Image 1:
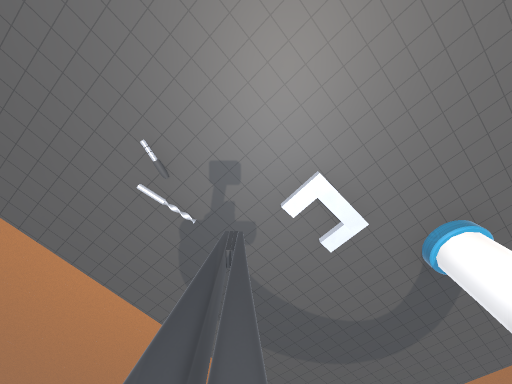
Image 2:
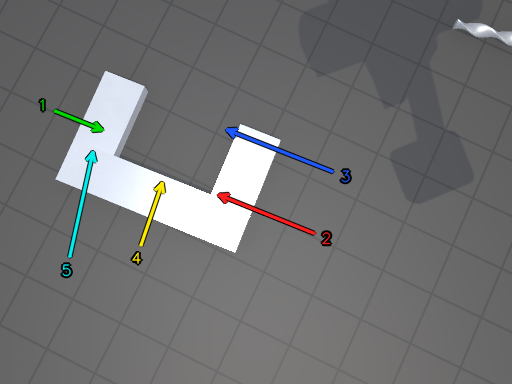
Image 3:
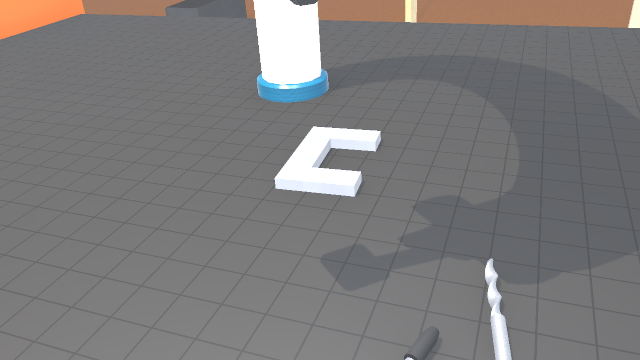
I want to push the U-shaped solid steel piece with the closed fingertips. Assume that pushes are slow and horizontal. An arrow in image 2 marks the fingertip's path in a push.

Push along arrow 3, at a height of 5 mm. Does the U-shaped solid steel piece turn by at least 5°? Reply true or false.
true
